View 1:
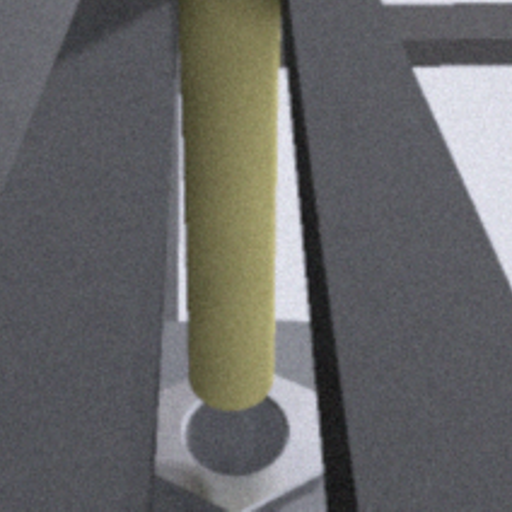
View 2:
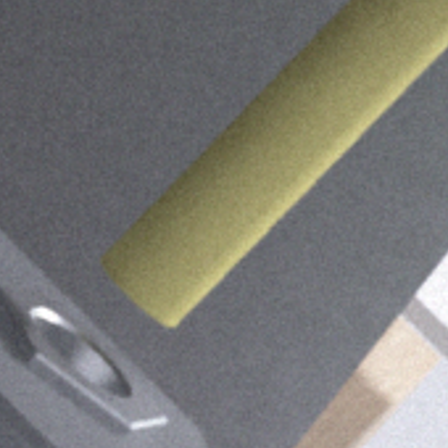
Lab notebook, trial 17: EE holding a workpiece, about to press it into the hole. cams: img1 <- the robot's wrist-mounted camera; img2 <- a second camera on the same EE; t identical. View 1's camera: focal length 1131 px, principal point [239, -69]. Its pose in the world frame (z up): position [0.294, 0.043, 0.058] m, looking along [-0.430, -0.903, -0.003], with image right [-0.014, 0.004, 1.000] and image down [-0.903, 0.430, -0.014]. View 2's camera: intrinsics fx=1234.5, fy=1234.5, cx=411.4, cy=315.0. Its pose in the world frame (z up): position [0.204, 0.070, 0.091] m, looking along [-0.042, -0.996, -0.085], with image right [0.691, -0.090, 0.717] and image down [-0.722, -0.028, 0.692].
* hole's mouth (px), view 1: [235, 430]
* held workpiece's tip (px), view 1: [231, 375]
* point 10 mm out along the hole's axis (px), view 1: [233, 374]
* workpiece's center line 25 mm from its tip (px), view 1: [230, 222]
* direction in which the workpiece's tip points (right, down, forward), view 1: [0.00, 0.90, 0.43]
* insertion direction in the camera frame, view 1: [0.01, 0.90, 0.43]
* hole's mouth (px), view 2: [82, 352]
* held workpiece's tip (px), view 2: [137, 292]
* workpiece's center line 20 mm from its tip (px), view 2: [262, 163]
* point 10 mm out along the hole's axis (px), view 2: [144, 287]
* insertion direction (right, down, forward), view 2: [-0.69, 0.72, 0.04]
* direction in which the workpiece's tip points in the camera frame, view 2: [-0.70, 0.71, 0.04]
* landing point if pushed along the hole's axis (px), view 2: [82, 350]
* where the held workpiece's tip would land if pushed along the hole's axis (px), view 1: [232, 425]
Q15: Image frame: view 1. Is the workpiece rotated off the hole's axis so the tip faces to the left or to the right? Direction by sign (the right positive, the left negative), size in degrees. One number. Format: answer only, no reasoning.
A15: -1
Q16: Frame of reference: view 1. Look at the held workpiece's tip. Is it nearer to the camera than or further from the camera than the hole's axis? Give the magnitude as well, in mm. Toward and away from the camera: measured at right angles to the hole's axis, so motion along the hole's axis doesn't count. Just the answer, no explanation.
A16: 1 mm further
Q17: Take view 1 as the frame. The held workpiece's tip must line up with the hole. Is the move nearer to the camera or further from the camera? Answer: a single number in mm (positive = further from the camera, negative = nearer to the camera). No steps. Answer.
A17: -1
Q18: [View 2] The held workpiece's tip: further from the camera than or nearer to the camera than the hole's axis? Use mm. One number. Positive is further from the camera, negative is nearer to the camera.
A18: 1
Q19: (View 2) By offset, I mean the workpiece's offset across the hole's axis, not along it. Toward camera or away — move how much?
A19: 1 mm toward the camera.
